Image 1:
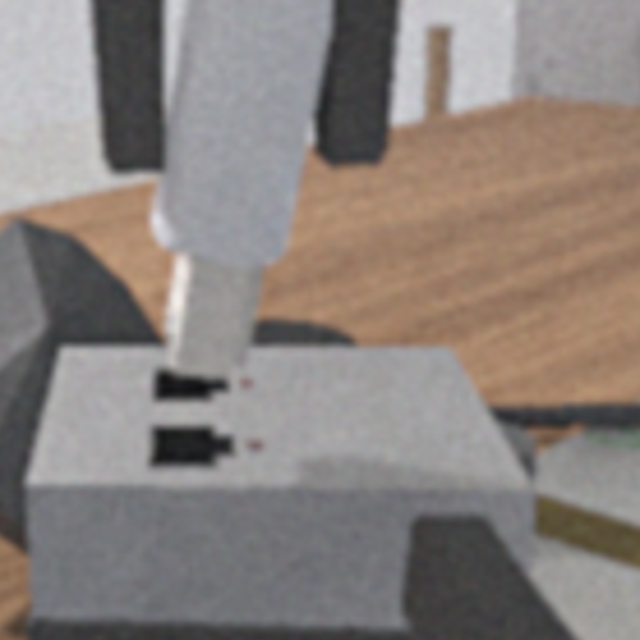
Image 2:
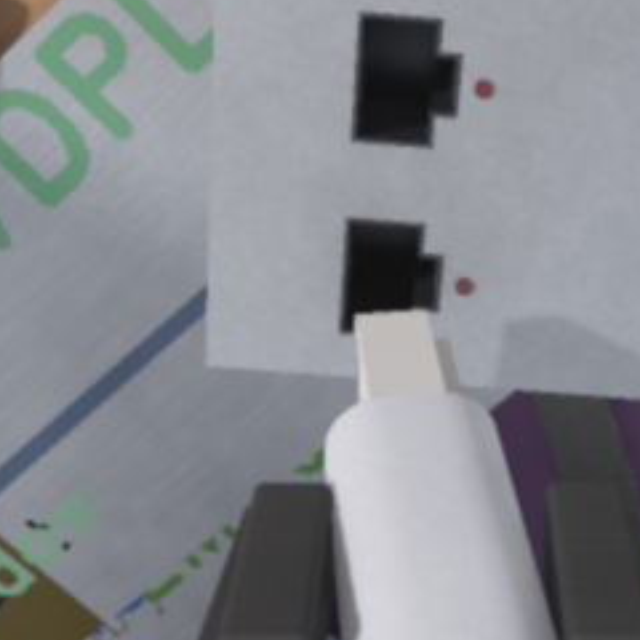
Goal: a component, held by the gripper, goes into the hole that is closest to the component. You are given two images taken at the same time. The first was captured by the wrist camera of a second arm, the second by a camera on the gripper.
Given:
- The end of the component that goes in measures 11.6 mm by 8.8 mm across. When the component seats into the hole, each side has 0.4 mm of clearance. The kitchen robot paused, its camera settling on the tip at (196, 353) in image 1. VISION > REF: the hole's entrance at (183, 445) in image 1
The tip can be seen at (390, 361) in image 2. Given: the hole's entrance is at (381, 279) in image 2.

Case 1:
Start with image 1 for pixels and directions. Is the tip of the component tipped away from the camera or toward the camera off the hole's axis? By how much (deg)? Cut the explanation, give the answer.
Away, 8°

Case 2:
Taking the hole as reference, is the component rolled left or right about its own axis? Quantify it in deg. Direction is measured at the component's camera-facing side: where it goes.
Right, 5°

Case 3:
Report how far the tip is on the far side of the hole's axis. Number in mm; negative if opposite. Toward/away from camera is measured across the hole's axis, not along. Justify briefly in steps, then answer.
Image 1: tip at (196, 353), hole at (183, 445)
Image 2: tip at (390, 361), hole at (381, 279)
Let g be the gap along the axis, d the offset away from image 1's camera, and s the offset to the right in image 1
s ≈ 1.7 mm
In image 1 it looks 10.9 mm out along the axis: 0.92 g + 0.4 d = 10.9
In image 2 it looks 7.8 mm out along the axis: 0.4 g - 0.92 d - 0.02 s = 7.8
Solving: g = 13.1 mm, d = -2.8 mm
Answer: -2.8

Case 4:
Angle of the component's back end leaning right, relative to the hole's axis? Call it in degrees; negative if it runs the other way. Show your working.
Tip at (196, 353)
30 mm back along its center line: (239, 112)
If it were straight, that would be at (195, 102)
The difference has a component of 43.1 px right
At about 9.19 px/mm, that's 43.1 / 9.19 = 4.7 mm
Its back end leans asin(4.7 / 30) = 9° that way, so its tip points left
Answer: 9
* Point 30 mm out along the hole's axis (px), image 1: (181, 209)
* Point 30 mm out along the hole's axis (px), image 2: (366, 422)
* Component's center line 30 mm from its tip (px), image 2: (434, 586)
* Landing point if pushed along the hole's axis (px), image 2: (395, 305)
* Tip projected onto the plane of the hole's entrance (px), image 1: (197, 455)

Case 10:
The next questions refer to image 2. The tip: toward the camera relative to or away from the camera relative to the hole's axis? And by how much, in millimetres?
Away, 2.8 mm

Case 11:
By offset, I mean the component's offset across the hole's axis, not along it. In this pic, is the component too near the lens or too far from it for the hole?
Too far

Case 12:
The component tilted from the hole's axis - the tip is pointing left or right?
Left

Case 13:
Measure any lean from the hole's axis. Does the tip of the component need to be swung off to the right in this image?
Yes.
